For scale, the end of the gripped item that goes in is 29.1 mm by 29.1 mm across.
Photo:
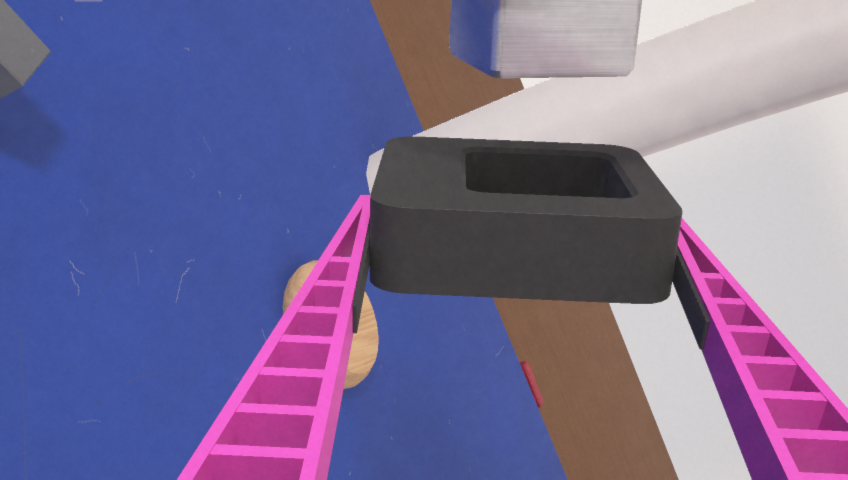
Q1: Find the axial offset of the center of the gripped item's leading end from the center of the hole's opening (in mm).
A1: 21.7 mm
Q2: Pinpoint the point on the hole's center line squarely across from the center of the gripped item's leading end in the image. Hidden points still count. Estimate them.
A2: [552, 65]
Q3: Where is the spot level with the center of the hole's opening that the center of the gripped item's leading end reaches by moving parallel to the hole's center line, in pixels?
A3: [528, 169]
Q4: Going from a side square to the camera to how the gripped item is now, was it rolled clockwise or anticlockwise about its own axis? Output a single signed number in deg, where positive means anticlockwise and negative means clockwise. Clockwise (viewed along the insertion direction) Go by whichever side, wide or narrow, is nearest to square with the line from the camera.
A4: 23
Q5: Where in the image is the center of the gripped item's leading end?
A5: [536, 64]
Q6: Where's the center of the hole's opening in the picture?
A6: [543, 170]
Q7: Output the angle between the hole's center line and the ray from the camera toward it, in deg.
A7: 74°
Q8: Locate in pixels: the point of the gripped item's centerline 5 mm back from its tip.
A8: [538, 39]
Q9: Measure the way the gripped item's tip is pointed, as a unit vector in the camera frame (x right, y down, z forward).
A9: [-0.03, 0.93, 0.36]
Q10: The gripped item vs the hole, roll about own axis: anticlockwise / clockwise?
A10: anticlockwise
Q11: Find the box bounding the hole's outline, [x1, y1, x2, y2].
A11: [465, 147, 636, 197]
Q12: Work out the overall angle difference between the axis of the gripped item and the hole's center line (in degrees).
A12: 0°
